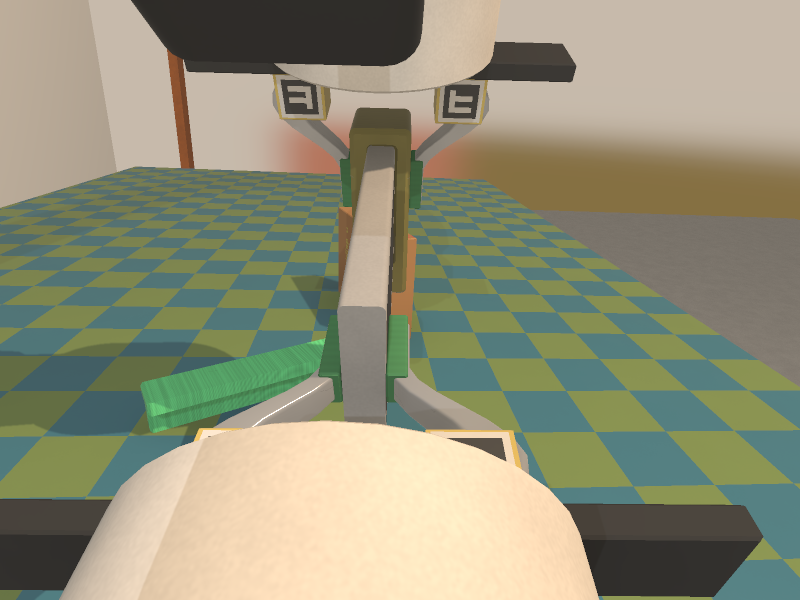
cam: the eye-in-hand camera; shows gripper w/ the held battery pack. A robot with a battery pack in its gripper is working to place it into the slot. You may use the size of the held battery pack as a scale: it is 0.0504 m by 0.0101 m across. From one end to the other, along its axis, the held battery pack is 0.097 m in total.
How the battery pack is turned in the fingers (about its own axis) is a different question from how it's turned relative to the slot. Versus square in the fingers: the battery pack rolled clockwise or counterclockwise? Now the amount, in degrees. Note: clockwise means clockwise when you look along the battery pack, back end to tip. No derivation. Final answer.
Clockwise, 1 degree
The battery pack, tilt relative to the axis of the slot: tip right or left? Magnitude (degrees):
0 degrees
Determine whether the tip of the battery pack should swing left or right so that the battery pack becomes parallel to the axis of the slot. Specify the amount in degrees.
0 degrees
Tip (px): (381, 209)
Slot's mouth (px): (381, 209)
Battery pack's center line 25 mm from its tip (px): (378, 240)
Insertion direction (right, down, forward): [0.01, -0.59, 0.81]
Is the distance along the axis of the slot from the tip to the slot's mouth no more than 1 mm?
Yes
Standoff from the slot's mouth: 0.2 mm
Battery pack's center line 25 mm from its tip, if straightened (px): (378, 240)
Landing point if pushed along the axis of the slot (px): (381, 209)
